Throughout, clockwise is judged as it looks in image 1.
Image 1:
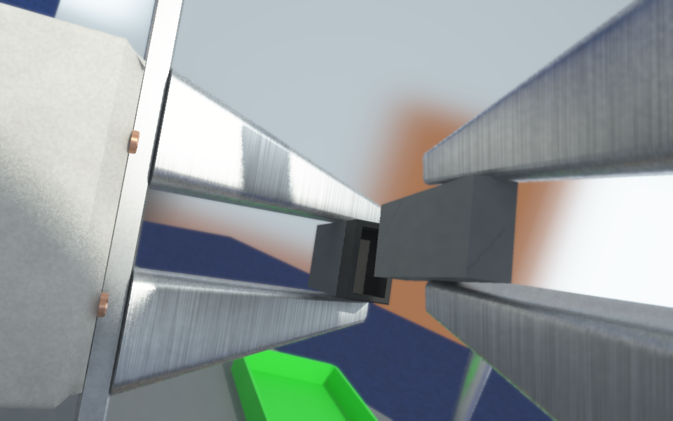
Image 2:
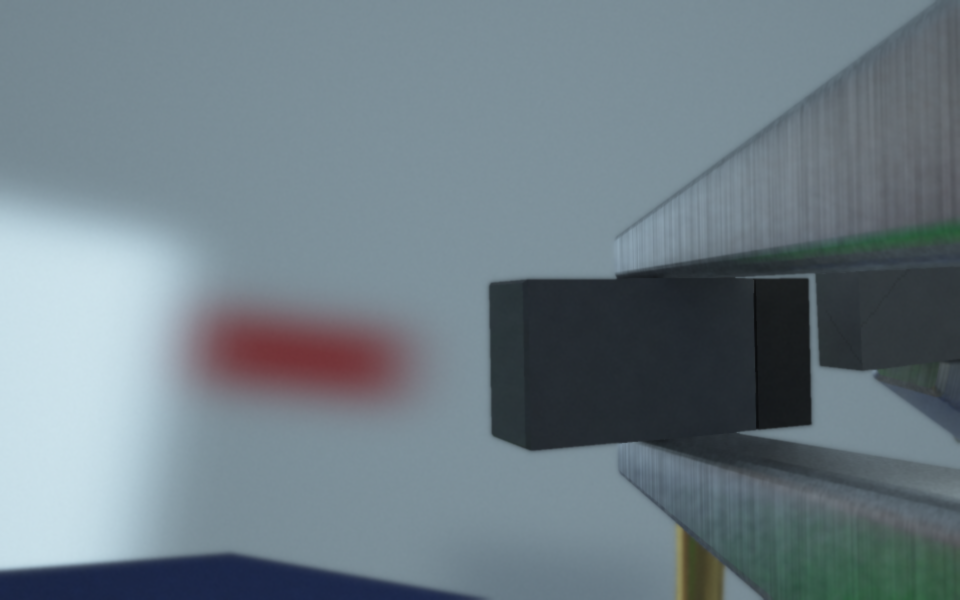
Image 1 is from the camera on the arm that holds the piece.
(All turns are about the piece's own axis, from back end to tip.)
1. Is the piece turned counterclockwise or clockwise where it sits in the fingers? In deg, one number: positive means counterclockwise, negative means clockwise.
-10
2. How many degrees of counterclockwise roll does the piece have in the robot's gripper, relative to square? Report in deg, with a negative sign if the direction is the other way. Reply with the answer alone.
-10
